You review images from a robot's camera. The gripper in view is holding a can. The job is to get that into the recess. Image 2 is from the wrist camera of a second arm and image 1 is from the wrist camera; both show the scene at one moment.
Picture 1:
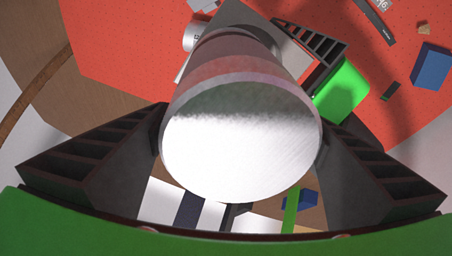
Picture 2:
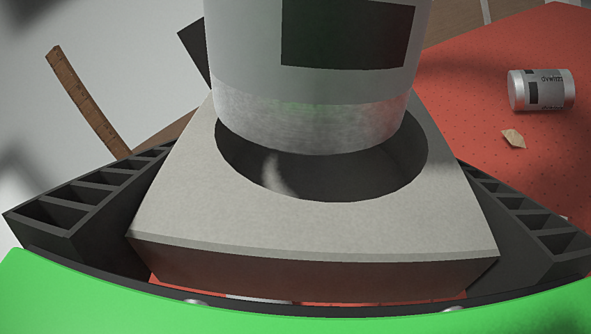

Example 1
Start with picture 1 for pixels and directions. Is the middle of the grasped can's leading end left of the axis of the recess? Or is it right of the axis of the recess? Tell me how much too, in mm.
9.0 mm left

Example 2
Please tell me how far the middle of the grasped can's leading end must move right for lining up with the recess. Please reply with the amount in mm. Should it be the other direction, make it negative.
+9.0

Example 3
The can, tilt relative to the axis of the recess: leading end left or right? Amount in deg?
1 degree left

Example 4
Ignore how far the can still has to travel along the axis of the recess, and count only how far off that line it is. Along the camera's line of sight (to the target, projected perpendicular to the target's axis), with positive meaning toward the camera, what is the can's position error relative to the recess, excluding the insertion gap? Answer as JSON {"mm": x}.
{"mm": 2.5}

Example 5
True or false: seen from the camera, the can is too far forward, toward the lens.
True

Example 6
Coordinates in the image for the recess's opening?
[241, 65]

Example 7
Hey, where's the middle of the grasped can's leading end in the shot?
[229, 65]

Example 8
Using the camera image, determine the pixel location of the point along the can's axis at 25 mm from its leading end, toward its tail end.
[231, 77]

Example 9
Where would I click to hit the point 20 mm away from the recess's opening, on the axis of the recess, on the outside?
[244, 74]

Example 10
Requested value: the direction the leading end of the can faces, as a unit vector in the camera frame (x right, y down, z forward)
[-0.03, -0.57, 0.82]

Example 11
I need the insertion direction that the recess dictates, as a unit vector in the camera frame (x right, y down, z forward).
[-0.02, -0.57, 0.82]

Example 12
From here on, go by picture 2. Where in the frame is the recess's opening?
[323, 120]

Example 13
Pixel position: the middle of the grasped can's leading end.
[309, 99]

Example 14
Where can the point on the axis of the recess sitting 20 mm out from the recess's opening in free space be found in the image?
[330, 57]

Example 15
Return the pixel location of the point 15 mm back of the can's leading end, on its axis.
[312, 55]

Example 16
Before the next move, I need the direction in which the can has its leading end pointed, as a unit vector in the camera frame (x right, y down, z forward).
[-0.04, 0.74, 0.67]

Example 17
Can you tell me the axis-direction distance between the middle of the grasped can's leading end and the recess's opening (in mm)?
2.4

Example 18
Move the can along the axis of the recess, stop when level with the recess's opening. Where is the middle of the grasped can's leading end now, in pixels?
[308, 106]

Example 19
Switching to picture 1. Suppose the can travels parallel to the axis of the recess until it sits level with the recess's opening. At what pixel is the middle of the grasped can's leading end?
[229, 64]

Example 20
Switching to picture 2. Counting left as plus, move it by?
-5.0 mm

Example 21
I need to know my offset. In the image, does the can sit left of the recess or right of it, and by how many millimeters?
Left of it, 5.0 mm

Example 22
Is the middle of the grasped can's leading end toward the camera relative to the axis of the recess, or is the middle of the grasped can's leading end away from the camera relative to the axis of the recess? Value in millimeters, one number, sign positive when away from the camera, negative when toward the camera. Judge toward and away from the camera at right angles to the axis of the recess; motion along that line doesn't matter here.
+7.9

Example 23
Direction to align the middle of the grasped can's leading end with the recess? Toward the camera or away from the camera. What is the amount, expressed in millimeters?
7.9 mm toward
